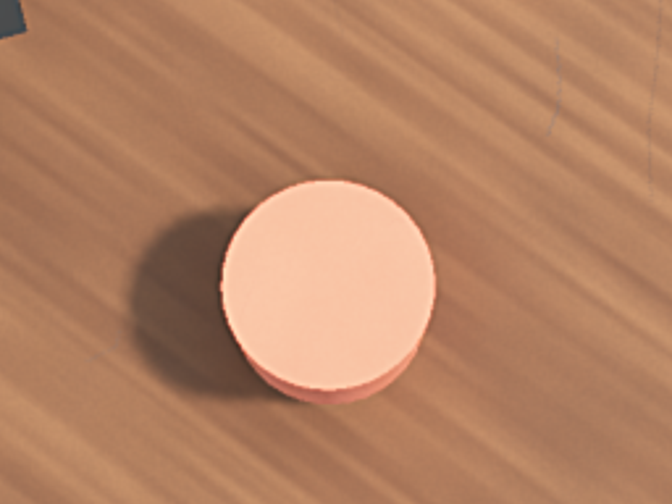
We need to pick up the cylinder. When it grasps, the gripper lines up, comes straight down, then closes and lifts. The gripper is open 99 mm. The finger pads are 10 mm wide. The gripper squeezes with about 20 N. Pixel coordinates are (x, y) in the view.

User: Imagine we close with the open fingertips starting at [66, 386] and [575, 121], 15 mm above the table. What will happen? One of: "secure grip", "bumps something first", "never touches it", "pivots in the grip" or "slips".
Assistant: secure grip
